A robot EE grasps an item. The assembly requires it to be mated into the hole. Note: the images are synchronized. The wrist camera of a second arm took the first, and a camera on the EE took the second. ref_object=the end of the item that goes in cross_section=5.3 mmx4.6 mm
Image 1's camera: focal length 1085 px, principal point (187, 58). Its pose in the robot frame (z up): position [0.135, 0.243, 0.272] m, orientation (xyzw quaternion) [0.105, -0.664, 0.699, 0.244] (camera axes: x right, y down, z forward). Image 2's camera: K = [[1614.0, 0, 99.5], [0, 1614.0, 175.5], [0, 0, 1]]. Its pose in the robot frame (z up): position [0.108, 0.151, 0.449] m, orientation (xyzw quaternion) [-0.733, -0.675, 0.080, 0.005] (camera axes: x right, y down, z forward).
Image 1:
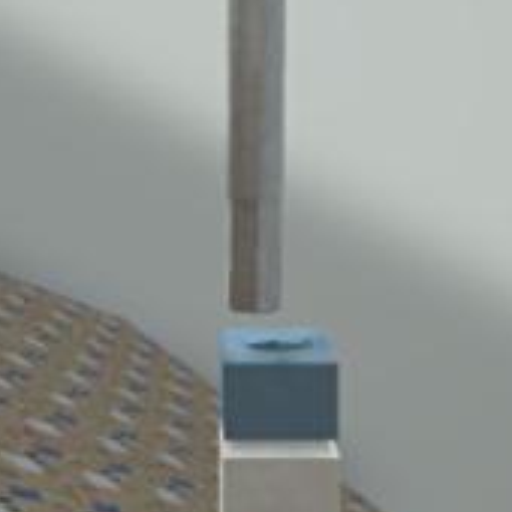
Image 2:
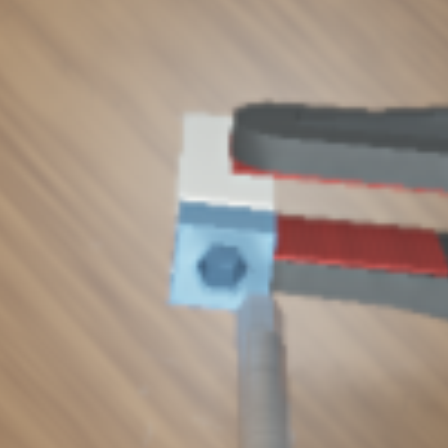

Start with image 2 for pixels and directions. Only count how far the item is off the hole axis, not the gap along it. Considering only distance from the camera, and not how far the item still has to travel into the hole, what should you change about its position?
Move it closer to the camera

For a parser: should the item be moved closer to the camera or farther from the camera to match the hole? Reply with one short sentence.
It should be moved closer to the camera.

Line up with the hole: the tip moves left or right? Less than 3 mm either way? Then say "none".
Left

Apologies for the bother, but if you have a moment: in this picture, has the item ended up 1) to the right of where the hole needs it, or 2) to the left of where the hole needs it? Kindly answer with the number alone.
1
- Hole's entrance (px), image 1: (276, 342)
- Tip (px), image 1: (252, 308)
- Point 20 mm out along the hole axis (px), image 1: (275, 128)
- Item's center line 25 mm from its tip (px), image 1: (256, 30)
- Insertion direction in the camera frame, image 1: [0.00, 1.00, -0.01]
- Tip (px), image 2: (259, 310)
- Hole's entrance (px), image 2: (221, 270)
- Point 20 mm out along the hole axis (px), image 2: (221, 353)
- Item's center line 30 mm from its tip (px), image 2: (265, 447)
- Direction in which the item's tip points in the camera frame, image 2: [0.07, -0.36, 0.93]
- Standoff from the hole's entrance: 4.1 mm
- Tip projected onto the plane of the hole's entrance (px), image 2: (258, 294)
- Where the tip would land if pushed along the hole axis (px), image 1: (252, 354)
